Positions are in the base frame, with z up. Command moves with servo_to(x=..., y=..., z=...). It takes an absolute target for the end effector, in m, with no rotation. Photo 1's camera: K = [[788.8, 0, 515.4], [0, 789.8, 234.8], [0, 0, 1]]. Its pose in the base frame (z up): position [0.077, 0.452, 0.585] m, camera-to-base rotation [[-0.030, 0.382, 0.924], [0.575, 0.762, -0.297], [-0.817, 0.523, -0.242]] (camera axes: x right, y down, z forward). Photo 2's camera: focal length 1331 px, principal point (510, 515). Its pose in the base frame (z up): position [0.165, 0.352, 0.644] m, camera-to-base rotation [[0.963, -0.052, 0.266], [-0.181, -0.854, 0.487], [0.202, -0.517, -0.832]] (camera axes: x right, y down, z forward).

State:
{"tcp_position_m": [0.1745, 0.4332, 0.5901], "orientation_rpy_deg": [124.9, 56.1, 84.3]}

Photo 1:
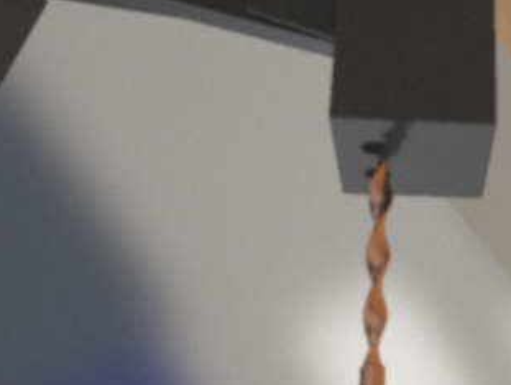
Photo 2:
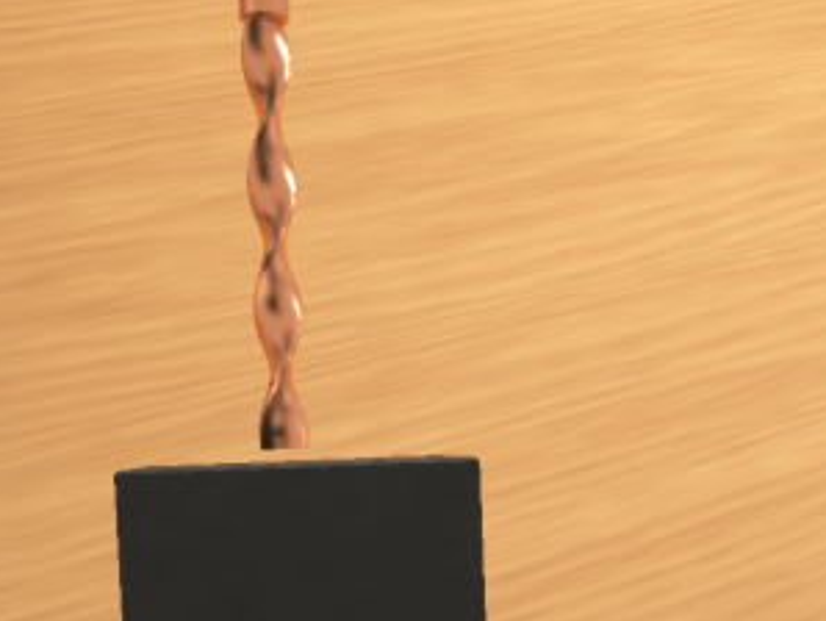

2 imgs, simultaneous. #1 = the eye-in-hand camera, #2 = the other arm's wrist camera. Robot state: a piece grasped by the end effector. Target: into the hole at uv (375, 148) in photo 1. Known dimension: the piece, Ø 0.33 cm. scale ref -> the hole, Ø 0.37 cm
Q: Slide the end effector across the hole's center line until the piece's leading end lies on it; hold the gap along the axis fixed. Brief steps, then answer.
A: Now at [0.1745, 0.4332, 0.5901]
Move by [-0.0029, -0.0003, 0.0005]
x: 0.1745 - 0.0029 = 0.1716
y: 0.4332 - 0.0003 = 0.4329
z: 0.5901 + 0.0005 = 0.5906
Answer: servo_to(x=0.1716, y=0.4329, z=0.5906)
